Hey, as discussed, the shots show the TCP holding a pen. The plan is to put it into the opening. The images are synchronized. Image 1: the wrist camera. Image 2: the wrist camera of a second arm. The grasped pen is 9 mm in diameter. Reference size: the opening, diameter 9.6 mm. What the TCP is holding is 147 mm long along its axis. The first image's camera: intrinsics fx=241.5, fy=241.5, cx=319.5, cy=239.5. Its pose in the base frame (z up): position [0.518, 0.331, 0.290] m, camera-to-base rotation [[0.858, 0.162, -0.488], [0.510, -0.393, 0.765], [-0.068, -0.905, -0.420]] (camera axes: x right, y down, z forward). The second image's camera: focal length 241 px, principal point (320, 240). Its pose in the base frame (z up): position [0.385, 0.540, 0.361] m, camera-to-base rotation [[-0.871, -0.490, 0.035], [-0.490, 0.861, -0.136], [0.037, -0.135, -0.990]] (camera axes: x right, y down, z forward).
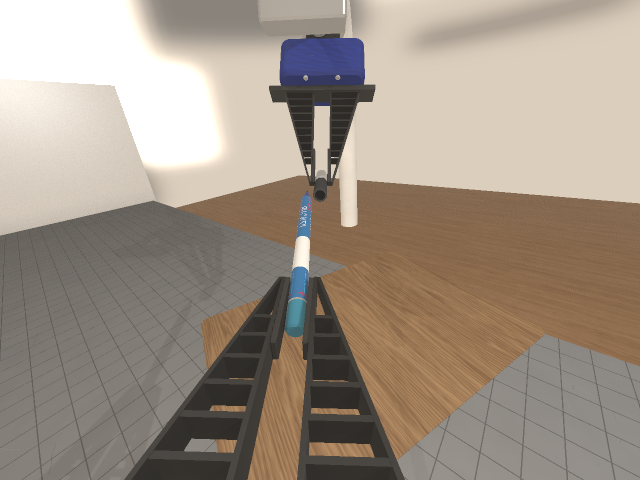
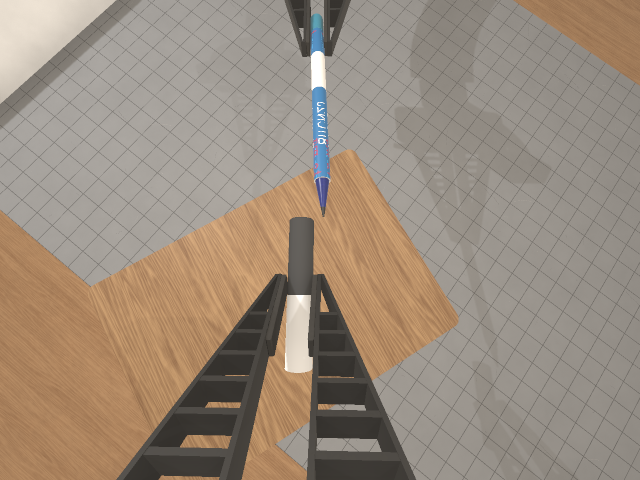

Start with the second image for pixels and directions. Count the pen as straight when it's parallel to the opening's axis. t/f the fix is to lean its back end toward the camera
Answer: true

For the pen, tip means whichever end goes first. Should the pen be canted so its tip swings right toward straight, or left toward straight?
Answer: Left

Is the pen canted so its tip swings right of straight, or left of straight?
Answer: Right

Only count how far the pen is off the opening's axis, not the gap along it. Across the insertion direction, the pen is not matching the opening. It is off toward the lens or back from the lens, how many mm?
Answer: Toward the lens, 5.1 mm.

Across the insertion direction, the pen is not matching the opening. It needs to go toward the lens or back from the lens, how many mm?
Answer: Back from the lens, 5.1 mm.

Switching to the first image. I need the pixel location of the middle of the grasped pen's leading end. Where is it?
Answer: (307, 190)

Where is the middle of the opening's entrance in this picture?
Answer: (320, 195)

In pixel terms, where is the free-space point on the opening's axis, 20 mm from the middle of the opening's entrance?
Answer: (319, 202)

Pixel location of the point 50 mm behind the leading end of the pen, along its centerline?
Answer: (305, 217)

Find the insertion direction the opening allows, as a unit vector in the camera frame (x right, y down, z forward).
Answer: [0.03, -0.49, 0.87]

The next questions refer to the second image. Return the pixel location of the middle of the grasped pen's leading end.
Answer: (323, 216)

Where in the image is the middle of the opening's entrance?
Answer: (301, 220)

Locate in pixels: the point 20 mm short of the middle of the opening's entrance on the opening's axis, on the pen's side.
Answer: (302, 185)

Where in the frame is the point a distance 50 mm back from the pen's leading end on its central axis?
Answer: (320, 136)

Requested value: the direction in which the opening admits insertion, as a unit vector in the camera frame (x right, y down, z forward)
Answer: [-0.01, 0.98, -0.21]

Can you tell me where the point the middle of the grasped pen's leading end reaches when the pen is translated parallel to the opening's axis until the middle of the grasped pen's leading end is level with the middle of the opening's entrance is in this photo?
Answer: (323, 217)

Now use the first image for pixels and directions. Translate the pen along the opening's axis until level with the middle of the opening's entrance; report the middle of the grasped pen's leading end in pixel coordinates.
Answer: (307, 190)

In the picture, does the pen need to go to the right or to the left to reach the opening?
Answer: It needs to go to the right.

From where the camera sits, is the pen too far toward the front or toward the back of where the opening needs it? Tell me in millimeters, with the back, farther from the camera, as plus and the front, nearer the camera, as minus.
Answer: -2.4 mm
